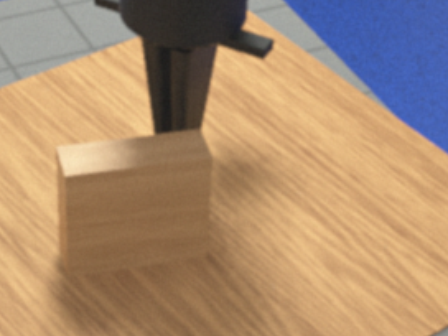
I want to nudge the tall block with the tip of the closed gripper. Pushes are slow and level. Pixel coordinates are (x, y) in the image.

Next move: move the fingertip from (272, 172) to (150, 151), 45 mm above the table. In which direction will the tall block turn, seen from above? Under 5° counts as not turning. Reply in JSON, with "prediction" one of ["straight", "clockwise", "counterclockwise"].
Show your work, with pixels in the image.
In the image, it goes mostly left.
The center of mass is at (133, 203). Projected to the push's height, it's at (134, 180).
The push's line passes above the center of mass.
Pushing left, above the center of mass, turns it counterclockwise.
Answer: {"prediction": "counterclockwise"}
